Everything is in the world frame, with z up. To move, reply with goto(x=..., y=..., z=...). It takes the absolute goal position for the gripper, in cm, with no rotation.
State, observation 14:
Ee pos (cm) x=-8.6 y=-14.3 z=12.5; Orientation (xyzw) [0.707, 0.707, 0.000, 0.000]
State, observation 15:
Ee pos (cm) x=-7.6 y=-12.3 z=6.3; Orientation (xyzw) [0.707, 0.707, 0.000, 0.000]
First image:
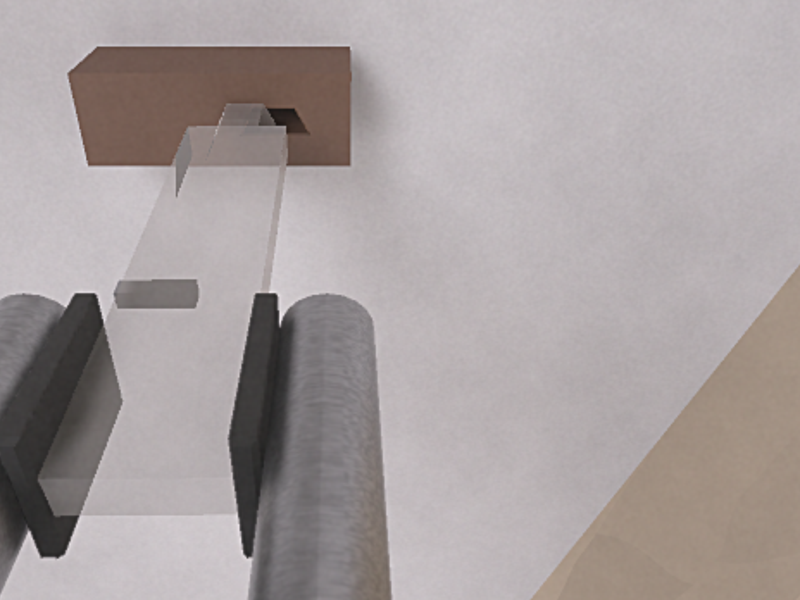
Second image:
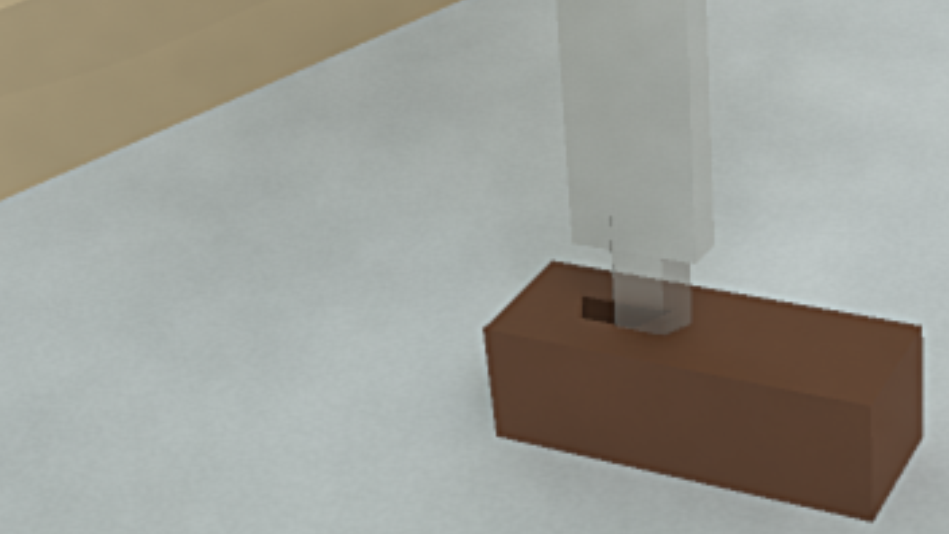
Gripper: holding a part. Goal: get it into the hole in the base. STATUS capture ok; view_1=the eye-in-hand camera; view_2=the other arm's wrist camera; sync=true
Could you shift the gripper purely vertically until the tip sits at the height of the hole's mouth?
goto(x=-7.6, y=-12.3, z=6.3)

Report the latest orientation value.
[0.707, 0.707, 0.000, 0.000]

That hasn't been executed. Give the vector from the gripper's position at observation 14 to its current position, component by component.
x=1.0 y=2.0 z=-6.2
